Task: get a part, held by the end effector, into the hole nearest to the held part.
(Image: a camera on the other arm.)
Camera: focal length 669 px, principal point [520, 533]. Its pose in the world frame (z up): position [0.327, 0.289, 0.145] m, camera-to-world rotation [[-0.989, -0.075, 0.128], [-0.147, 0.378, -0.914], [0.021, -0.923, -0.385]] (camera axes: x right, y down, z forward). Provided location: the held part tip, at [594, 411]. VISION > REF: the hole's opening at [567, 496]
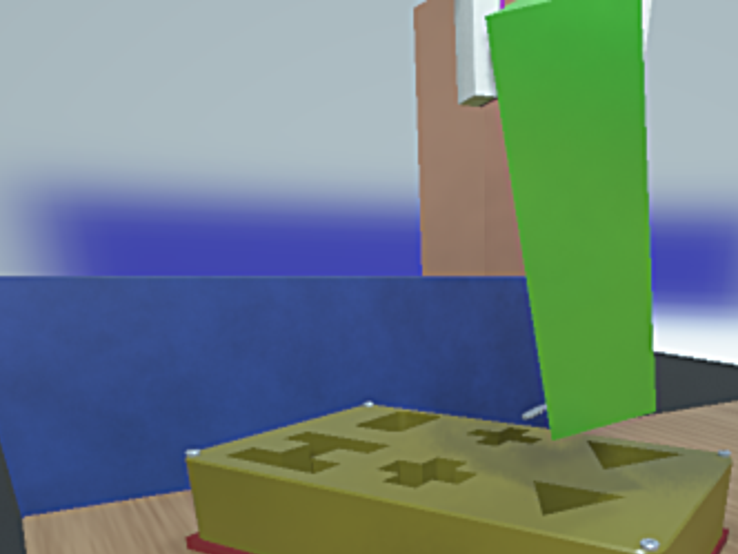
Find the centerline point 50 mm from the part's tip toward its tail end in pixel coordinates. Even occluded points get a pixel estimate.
[581, 288]

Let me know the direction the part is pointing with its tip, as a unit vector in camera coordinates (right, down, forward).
[0.16, 0.73, 0.66]

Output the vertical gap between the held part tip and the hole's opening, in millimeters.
38.1 mm

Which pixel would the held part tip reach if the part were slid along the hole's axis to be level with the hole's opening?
[588, 501]

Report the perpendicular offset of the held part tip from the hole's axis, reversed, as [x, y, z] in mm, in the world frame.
[9.0, -3.6, 0.0]

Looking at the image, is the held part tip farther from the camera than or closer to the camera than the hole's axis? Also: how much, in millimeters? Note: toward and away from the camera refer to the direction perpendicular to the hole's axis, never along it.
Hard to tell from this view: somewhere between 11.0 mm closer and 1.0 mm farther. A closer look or another angle would help.

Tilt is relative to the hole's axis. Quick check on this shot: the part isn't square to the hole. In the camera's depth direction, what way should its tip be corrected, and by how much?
Toward the camera, 20°

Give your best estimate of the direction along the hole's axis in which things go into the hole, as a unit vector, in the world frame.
[0.00, 0.00, -1.00]

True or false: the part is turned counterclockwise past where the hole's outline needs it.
False

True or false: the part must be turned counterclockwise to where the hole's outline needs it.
True

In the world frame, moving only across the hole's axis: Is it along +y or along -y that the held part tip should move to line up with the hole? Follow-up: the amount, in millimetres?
Can't tell exactly from this view: somewhere between 11.0 mm -y and 1.0 mm +y. A closer look or another angle would help.

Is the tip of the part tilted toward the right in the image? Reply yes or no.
yes

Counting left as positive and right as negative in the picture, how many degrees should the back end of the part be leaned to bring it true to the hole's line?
-9°

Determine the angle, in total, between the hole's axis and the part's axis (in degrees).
22°
